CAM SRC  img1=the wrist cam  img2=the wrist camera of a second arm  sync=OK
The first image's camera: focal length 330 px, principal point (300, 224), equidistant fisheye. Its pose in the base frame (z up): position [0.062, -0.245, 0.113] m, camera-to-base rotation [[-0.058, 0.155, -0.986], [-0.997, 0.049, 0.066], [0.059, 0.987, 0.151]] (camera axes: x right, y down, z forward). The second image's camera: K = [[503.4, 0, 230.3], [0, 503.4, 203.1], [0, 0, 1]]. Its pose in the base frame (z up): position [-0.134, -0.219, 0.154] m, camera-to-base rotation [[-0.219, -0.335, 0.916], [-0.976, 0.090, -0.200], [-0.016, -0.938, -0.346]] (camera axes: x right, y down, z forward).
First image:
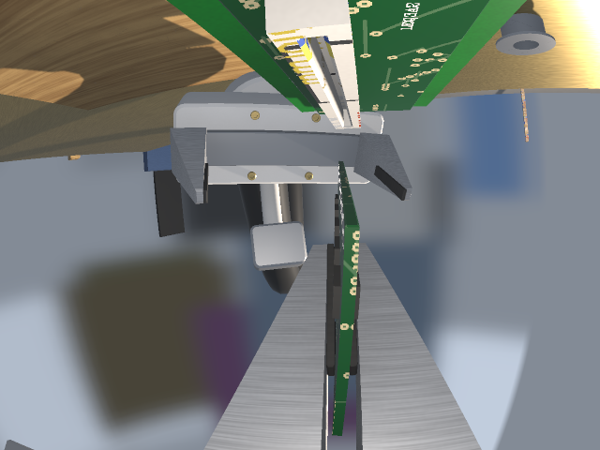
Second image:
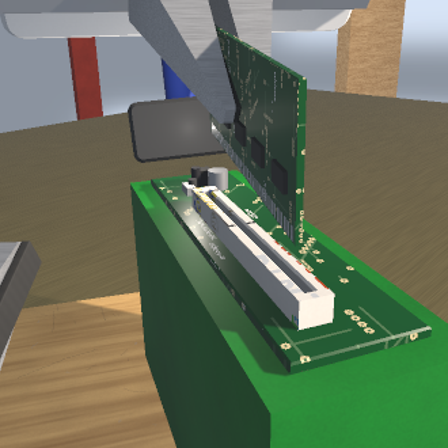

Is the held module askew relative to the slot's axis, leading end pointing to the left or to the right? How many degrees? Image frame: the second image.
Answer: 1 degree right
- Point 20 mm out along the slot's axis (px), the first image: (344, 197)
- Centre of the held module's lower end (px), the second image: (246, 175)
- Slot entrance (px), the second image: (245, 228)
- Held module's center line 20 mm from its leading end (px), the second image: (243, 103)
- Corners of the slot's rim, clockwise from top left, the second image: (203, 191), (209, 190), (312, 287), (303, 289)

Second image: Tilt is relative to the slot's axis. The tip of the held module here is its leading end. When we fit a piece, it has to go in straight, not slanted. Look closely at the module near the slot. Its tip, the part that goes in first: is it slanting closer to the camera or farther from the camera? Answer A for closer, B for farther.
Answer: B

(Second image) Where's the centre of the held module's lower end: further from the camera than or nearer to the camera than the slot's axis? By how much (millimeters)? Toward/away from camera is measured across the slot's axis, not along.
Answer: 0.3 mm nearer

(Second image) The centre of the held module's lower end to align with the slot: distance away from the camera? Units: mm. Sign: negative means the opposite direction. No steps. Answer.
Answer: 0.3
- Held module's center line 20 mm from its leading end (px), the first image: (341, 263)
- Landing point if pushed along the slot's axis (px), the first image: (339, 105)
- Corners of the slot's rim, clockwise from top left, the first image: (303, 43), (323, 41), (351, 126), (344, 127)
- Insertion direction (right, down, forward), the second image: [0.02, 0.94, 0.35]
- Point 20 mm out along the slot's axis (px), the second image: (245, 159)
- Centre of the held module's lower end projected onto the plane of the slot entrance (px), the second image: (246, 229)
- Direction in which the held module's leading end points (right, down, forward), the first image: [-0.01, -0.96, -0.28]
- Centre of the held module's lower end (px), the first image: (343, 176)
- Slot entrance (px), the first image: (339, 104)

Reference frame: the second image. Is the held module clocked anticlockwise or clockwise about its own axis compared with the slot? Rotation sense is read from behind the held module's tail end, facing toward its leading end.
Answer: Clockwise

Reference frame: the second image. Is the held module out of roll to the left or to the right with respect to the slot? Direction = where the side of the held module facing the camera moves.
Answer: Left
